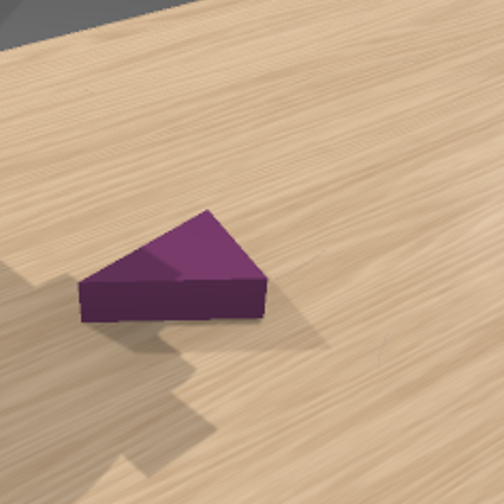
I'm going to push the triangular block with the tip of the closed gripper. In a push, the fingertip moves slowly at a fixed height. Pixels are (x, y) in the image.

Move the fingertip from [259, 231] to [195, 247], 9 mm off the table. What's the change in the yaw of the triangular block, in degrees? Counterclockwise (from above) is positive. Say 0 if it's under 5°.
23
